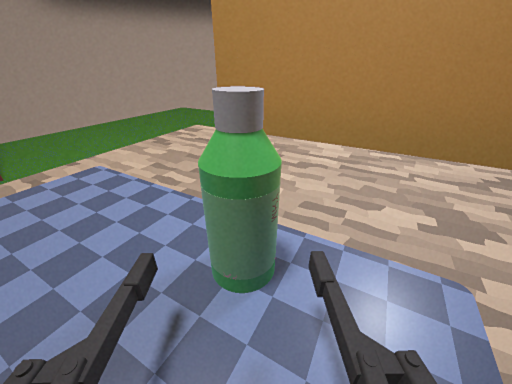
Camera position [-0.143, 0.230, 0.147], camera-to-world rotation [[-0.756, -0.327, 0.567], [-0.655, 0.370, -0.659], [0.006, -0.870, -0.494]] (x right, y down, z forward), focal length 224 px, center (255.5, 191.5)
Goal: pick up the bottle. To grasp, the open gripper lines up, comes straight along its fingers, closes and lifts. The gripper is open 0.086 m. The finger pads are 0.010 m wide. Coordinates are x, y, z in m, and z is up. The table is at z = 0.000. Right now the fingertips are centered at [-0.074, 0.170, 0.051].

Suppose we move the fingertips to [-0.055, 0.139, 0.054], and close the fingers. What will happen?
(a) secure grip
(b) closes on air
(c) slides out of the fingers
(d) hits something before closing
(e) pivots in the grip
a

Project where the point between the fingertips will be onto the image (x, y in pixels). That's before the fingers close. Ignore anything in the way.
[244, 218]
